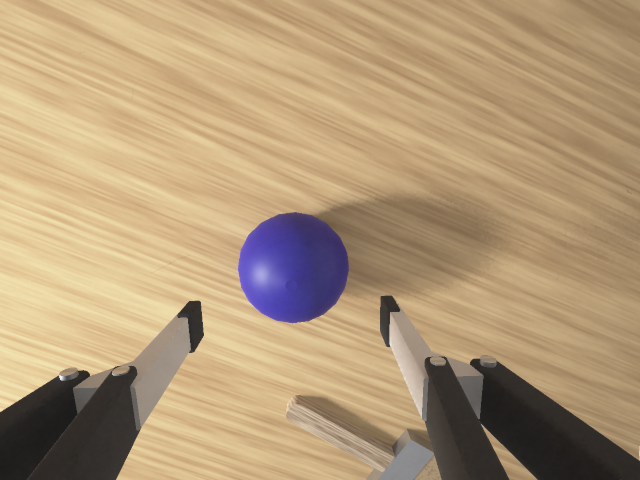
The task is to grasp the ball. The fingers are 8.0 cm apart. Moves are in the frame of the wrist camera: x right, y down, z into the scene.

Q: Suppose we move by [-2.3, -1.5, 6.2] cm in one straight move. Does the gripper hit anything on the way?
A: Yes.

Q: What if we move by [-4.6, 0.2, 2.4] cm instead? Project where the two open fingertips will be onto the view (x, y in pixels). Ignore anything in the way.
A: [127, 312] and [283, 308]

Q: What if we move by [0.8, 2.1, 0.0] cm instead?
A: [219, 365] and [396, 360]

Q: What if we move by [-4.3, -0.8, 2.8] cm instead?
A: [138, 291] and [290, 287]

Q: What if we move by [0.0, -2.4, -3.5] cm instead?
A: [171, 272] and [395, 266]
